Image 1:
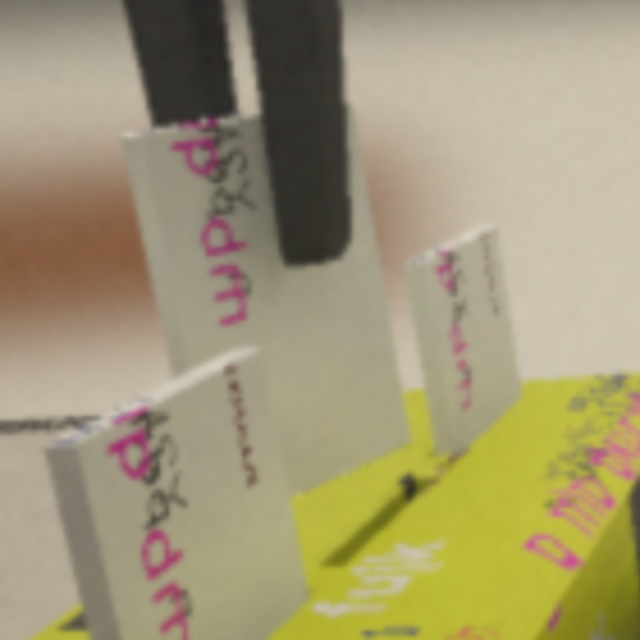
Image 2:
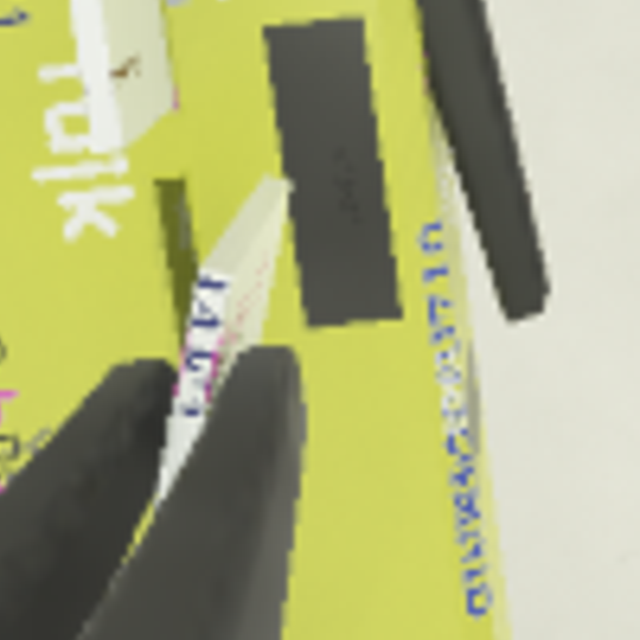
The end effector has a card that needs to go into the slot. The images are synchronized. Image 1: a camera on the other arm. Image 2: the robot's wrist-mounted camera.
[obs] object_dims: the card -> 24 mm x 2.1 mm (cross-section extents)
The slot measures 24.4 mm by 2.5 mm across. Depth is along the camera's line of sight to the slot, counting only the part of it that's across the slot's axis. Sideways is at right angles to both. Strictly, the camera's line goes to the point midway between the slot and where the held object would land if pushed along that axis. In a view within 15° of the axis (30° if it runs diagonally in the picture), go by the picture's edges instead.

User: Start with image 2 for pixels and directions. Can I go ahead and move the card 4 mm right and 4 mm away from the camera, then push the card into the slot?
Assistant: Not yet. That move goes the wrong way. Turn the card 19° counterclockwise, as seen from its back end. Move the card 4 mm left and 4 mm away from the camera. Then slide it straight in.
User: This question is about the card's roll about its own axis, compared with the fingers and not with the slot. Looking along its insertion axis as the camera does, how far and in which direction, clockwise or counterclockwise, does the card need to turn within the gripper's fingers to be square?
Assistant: It needs to turn 19° counterclockwise in the fingers.
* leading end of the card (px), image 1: (315,484)
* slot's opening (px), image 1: (380,513)
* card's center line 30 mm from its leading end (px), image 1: (249,140)
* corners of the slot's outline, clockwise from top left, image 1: (310,565), (414,471), (439,470), (339,563)
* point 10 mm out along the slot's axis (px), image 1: (360,404)
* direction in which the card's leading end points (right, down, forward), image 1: [0.12, 0.96, 0.25]
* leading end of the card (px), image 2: (249,324)
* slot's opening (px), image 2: (191,328)
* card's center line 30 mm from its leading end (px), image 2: (185,444)
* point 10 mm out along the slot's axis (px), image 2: (169,362)
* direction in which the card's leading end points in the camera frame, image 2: [-0.02, -0.16, 0.99]
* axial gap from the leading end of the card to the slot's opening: 3 mm
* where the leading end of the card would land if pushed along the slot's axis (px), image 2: (254,314)
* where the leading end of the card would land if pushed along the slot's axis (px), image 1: (322,518)
